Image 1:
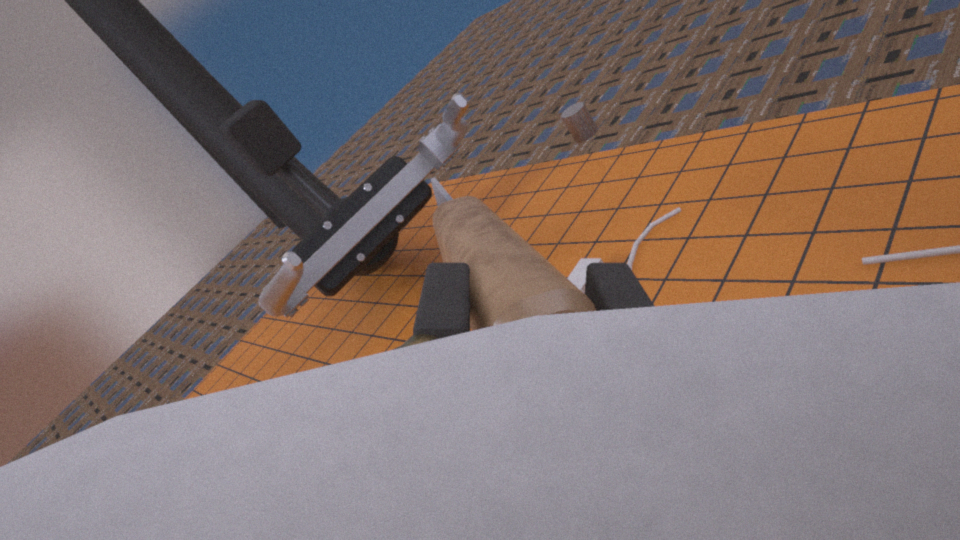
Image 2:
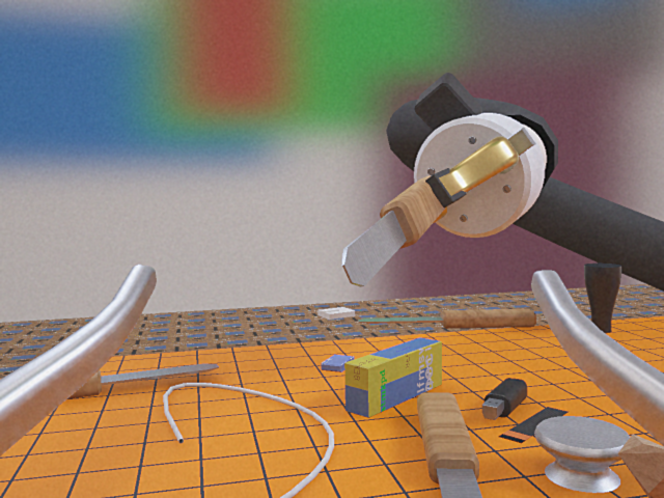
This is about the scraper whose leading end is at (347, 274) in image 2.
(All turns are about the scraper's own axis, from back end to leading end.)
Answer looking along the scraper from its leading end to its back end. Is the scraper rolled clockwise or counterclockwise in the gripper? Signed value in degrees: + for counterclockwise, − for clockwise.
-14

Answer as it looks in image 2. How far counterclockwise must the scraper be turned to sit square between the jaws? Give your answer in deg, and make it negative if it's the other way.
+14
